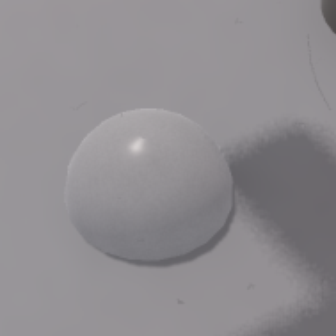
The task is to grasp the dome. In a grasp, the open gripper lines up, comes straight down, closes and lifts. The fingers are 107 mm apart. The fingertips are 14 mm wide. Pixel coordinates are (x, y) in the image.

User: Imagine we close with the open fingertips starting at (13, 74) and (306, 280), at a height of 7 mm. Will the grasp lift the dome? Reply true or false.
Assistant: true
